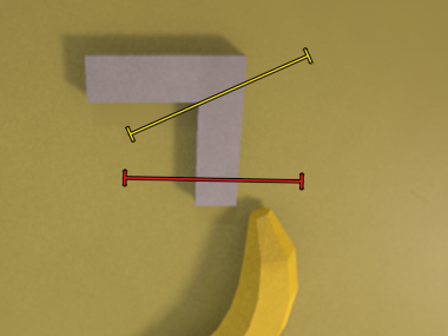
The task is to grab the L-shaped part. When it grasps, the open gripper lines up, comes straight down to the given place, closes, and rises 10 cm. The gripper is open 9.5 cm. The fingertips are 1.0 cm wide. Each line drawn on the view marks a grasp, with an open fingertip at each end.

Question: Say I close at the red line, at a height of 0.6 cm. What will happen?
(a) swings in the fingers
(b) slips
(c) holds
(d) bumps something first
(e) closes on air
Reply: c
